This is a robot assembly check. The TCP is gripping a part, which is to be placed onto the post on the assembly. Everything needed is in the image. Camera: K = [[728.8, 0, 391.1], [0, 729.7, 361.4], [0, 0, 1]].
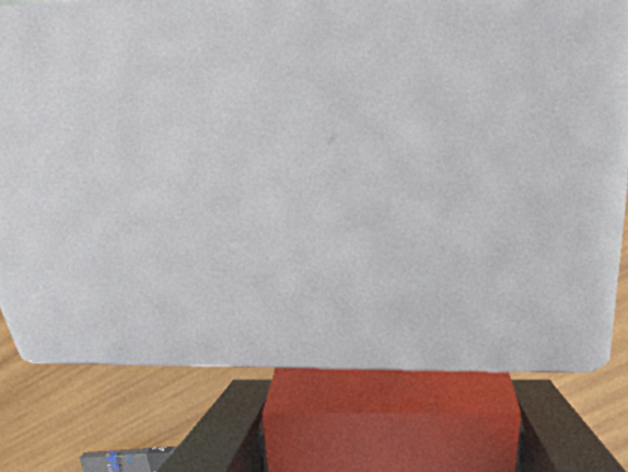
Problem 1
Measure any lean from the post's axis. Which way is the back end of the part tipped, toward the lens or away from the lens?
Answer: Toward the lens
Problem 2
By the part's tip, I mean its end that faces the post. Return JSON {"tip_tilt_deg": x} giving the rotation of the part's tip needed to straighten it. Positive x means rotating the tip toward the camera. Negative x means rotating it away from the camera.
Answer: {"tip_tilt_deg": 3}
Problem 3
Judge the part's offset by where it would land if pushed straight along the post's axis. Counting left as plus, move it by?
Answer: -3 mm
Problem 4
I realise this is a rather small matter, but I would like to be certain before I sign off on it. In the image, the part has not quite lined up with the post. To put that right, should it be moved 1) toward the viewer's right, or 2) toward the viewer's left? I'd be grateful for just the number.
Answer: 1
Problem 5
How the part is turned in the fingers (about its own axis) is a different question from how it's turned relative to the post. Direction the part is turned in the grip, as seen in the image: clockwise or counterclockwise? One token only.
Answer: clockwise
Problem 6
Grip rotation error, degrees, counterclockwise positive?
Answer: -10°
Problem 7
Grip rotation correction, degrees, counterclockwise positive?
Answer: +10°
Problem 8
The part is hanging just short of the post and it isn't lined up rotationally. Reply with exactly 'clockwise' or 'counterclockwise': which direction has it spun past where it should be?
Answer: clockwise
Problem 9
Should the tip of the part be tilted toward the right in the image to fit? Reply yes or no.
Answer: no
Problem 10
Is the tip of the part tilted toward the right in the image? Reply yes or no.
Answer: yes
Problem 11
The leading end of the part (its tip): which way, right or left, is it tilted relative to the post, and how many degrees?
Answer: Right, 4°
